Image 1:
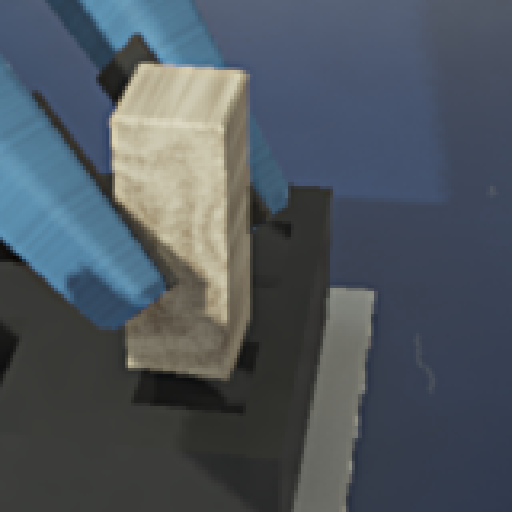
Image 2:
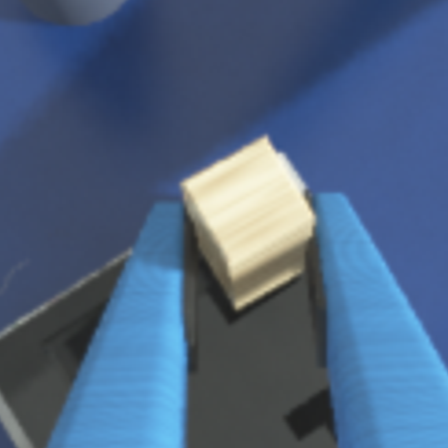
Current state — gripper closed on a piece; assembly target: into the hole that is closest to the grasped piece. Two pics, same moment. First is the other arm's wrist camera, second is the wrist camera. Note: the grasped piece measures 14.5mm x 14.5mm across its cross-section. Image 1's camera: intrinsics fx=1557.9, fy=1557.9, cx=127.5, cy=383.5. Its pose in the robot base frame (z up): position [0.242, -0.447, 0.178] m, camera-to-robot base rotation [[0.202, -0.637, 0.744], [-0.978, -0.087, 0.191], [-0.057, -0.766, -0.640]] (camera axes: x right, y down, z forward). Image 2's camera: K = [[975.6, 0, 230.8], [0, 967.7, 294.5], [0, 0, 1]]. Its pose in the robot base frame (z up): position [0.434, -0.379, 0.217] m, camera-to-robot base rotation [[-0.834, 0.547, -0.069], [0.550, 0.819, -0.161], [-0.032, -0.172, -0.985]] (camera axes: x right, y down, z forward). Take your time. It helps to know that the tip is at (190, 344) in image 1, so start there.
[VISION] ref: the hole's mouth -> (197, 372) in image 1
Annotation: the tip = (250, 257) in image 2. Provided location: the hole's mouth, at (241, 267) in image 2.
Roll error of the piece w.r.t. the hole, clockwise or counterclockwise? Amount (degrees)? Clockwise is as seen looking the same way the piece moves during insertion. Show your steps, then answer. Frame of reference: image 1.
Across its tip, its midline runs from (145, 338) to (235, 349)
Matched to the hole, that would run from (145, 340) to (236, 347)
So it's rolled about 3° clockwise
Answer: 3° clockwise
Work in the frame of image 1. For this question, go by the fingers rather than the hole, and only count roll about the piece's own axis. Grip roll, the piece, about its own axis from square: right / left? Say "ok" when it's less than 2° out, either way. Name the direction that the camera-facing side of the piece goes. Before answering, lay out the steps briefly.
Across its tip, its midline runs from (145, 338) to (235, 349)
Square in the fingers, that would run from (155, 326) to (226, 362)
So it's rolled about 27° right
Answer: Right
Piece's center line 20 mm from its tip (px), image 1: (185, 229)
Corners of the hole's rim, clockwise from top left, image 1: (152, 333), (260, 342), (244, 414), (131, 403)
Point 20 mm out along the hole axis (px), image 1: (192, 262)
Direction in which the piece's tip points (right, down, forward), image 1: [0.06, 0.77, 0.64]
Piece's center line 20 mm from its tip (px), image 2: (248, 232)
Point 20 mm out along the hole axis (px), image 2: (239, 245)
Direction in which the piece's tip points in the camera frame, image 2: [0.03, 0.17, 0.98]
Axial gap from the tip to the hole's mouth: 6.8 mm
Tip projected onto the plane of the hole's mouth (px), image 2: (250, 264)
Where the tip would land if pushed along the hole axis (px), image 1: (191, 380)
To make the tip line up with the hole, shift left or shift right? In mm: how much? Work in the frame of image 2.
1.8 mm left
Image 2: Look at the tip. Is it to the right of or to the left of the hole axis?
Right
